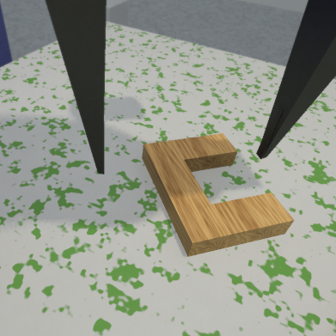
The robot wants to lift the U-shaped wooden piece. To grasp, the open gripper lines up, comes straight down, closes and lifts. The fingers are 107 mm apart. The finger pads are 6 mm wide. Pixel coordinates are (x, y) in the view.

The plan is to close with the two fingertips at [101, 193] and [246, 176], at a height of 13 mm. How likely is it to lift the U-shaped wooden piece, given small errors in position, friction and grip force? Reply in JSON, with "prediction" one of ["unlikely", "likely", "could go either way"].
{"prediction": "could go either way"}
